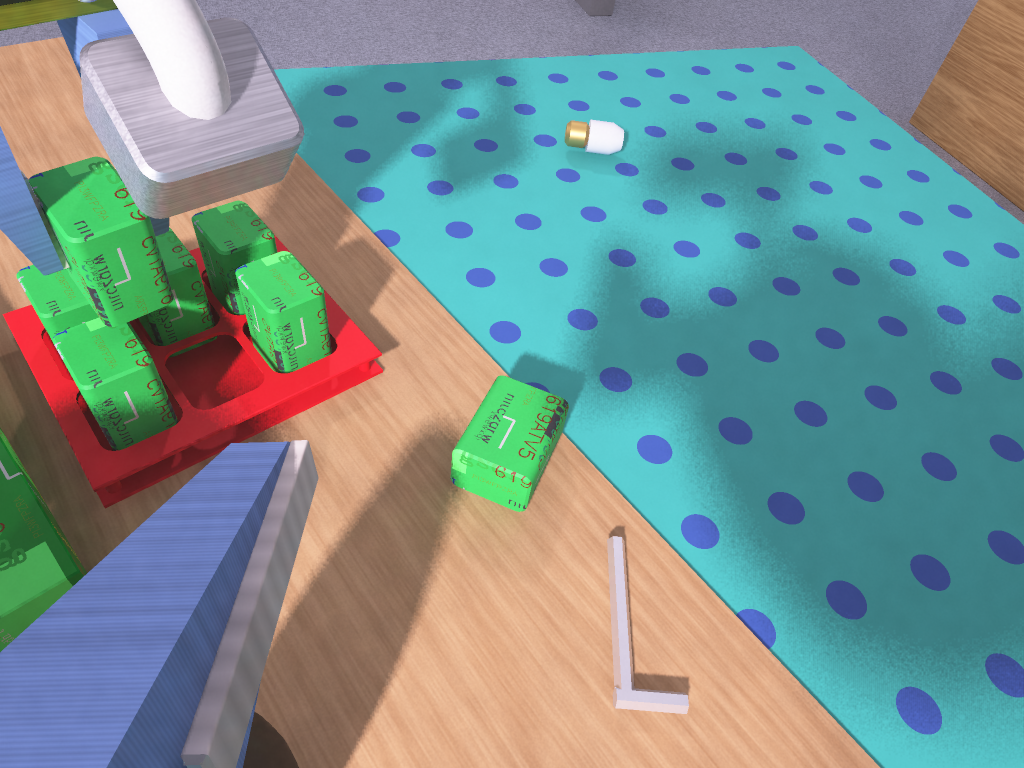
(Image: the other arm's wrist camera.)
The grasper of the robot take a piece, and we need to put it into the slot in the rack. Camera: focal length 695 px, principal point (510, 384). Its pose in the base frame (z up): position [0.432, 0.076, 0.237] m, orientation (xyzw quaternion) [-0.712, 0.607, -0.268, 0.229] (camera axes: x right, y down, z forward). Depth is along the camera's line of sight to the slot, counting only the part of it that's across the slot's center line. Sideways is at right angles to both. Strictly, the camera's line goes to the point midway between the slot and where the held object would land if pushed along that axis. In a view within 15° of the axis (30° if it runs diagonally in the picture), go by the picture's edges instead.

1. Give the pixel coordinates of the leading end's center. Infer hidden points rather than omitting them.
(122, 286)
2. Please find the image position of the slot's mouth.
(214, 368)
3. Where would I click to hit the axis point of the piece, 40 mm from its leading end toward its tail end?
(88, 200)
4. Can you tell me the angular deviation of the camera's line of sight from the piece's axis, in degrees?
41.6°
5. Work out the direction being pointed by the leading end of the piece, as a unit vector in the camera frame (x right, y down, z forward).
[-0.21, 0.53, 0.82]
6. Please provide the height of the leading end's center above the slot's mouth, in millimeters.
42.0 mm
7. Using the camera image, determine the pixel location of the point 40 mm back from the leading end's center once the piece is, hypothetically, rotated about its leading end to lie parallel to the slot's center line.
(80, 186)
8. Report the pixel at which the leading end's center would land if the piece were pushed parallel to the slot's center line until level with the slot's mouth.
(156, 367)
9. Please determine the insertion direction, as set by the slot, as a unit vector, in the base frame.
[0.00, 0.00, -1.00]
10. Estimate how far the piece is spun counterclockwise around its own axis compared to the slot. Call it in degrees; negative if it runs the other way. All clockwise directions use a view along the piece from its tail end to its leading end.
+3.2
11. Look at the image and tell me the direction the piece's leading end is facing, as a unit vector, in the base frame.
[0.13, 0.12, -0.98]
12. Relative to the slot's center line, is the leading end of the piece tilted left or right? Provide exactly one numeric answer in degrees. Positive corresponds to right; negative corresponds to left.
-1.2
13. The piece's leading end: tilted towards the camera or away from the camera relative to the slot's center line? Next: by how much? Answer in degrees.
Away, 10.0°
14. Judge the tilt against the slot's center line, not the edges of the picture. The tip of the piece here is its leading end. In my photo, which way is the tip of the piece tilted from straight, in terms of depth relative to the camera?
Away from the camera
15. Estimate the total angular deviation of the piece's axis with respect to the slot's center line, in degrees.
10.0°
